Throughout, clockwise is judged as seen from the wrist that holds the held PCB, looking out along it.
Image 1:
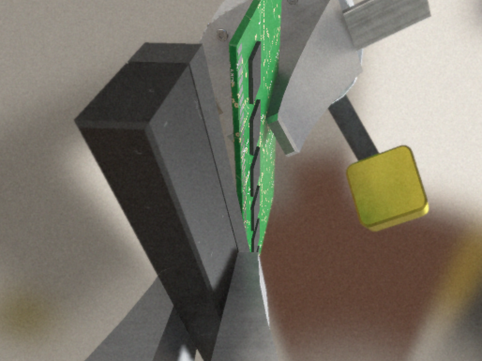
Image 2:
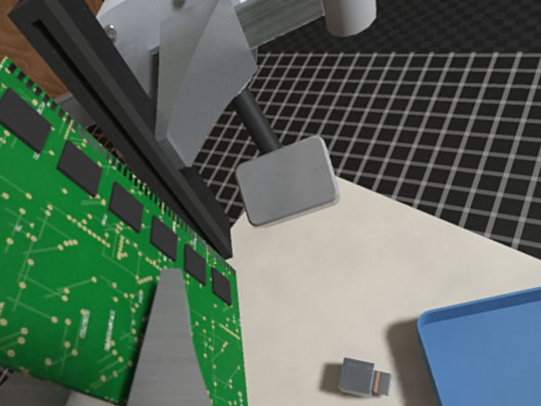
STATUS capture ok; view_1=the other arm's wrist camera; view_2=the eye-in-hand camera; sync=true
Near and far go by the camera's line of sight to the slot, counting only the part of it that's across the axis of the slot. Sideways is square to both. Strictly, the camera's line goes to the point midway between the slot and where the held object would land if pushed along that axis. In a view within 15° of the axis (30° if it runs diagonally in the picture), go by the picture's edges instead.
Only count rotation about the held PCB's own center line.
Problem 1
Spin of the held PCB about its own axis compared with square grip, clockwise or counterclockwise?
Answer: Counterclockwise
